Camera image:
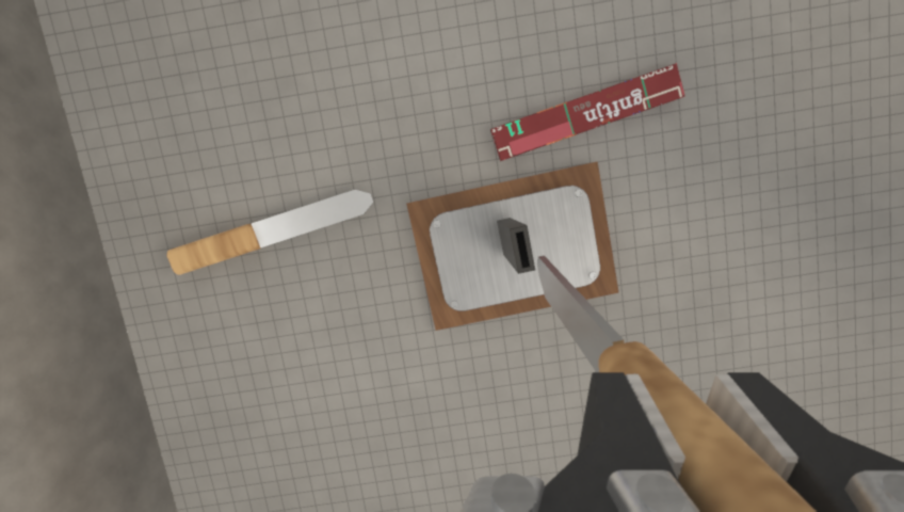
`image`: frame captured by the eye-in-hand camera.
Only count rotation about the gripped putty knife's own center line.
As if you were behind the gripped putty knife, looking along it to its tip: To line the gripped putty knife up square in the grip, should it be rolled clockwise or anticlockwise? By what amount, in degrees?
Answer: 12° clockwise

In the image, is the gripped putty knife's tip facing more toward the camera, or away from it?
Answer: Away

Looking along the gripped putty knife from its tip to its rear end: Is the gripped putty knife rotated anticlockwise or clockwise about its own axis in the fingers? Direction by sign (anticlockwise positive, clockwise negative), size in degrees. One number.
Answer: -12
